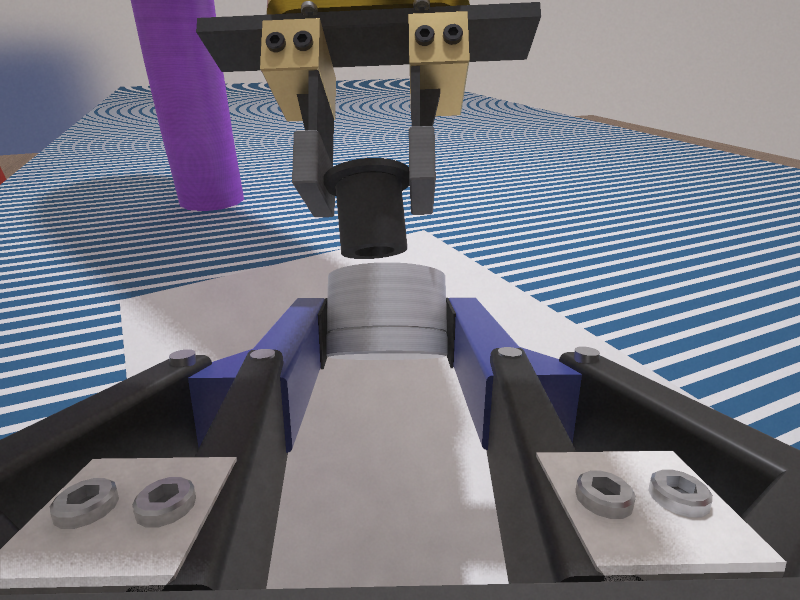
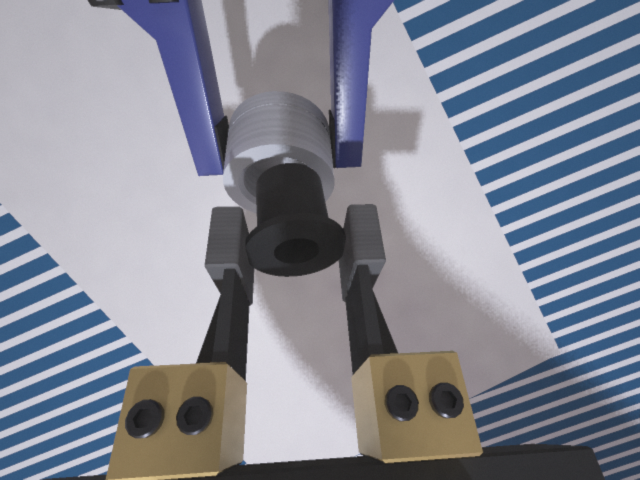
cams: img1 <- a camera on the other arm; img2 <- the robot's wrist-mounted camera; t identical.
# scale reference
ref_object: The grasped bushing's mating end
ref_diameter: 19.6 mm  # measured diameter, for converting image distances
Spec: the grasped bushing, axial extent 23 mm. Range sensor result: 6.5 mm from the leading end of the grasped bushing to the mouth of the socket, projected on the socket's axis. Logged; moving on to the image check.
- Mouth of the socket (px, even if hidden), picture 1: [386, 278]
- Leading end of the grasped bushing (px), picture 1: [374, 251]
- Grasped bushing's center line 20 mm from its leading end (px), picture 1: [368, 186]
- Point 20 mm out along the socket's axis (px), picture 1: [386, 216]
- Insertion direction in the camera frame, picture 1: [0.01, 0.98, -0.18]
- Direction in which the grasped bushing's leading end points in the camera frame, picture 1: [0.09, 0.99, -0.11]
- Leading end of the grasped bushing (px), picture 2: [289, 188]
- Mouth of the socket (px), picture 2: [279, 185]
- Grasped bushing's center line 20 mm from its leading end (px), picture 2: [295, 243]
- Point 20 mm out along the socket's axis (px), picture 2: [279, 238]
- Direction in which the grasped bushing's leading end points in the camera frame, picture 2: [-0.14, -0.82, 0.56]
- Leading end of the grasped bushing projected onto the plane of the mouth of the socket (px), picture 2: [288, 171]
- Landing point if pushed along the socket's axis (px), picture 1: [374, 273]

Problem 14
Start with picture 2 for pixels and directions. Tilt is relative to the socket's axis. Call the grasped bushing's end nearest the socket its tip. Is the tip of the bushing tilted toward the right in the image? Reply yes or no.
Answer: no

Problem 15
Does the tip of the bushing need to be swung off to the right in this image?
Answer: Yes.

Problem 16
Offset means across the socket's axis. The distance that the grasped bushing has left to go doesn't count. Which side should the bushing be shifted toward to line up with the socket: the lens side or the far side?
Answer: the far side

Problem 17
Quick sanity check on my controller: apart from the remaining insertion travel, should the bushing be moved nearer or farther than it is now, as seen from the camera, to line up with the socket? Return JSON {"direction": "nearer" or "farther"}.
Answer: {"direction": "farther"}

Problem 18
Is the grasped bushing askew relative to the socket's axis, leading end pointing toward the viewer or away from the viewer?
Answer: Away

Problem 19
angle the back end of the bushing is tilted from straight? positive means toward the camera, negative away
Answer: +5°

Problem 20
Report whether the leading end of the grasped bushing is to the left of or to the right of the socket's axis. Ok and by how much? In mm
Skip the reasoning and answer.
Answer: Right, 2.8 mm

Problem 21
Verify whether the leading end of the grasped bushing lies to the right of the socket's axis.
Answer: Yes

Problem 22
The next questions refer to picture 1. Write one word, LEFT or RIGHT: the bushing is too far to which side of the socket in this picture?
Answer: LEFT

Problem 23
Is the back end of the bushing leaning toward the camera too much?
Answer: Yes

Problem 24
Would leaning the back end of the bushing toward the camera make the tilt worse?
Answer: Yes
